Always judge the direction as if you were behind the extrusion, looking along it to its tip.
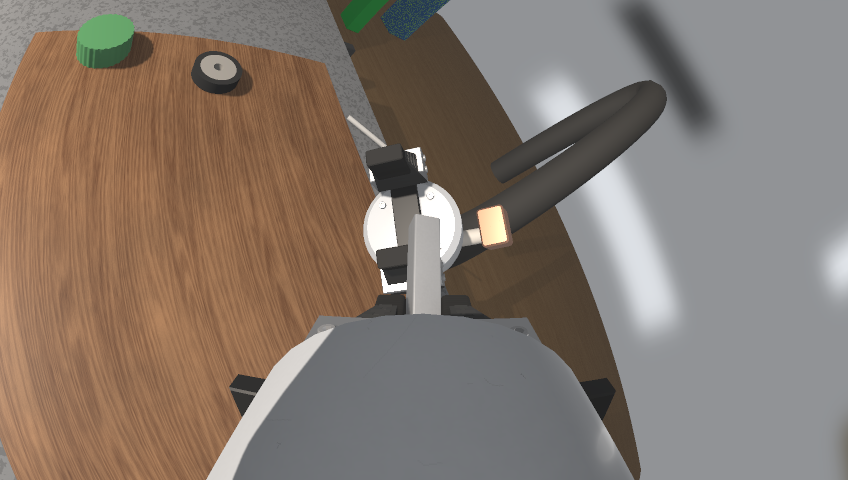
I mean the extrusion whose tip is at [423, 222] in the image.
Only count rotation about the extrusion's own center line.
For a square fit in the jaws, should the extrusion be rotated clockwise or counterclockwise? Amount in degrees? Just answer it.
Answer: counterclockwise, 17°

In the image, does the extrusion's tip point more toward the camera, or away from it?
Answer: away
